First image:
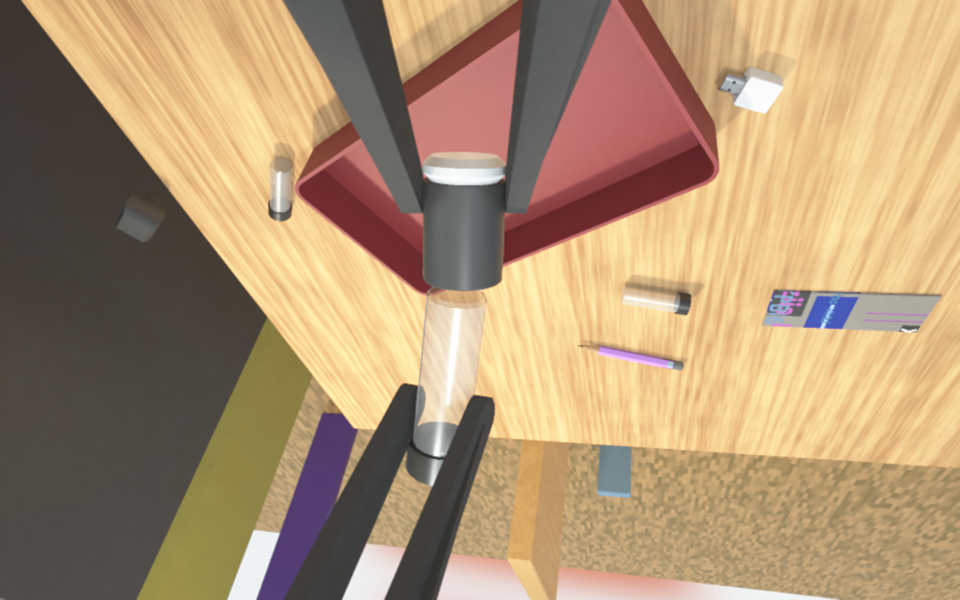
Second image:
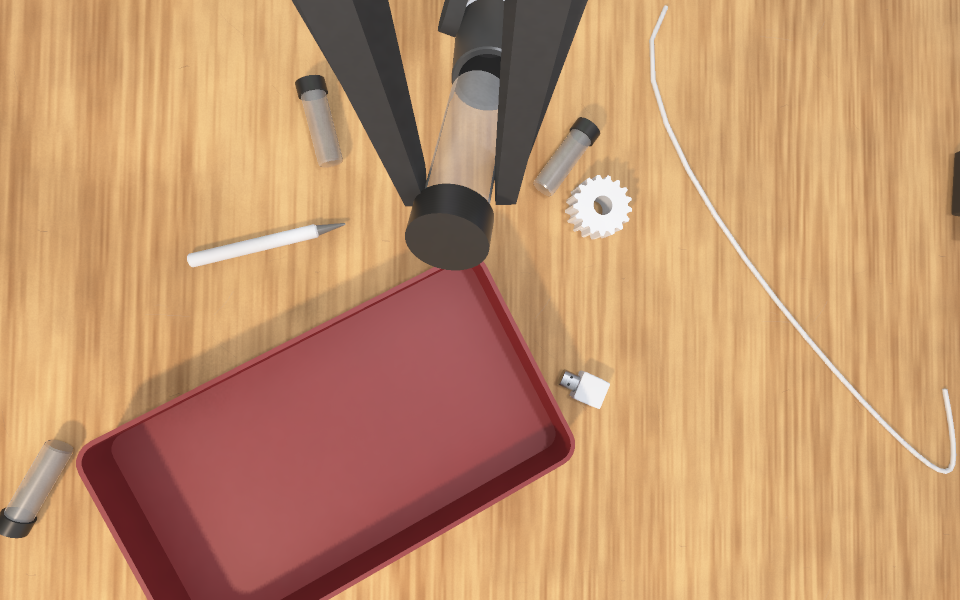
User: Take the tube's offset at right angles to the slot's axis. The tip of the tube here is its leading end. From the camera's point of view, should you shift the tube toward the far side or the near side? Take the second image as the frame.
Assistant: The near side

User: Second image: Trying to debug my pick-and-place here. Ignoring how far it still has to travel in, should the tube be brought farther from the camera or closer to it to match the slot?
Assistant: Closer

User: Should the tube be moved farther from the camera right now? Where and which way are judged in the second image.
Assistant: No

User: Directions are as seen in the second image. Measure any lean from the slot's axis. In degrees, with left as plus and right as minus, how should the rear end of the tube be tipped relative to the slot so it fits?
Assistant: -6°

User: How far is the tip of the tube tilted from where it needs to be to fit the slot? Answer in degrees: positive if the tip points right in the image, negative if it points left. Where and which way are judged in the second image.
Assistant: +6°

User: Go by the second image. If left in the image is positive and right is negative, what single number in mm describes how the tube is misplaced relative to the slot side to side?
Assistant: +1.7 mm

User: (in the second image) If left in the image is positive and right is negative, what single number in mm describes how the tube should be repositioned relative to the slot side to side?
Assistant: -1.7 mm
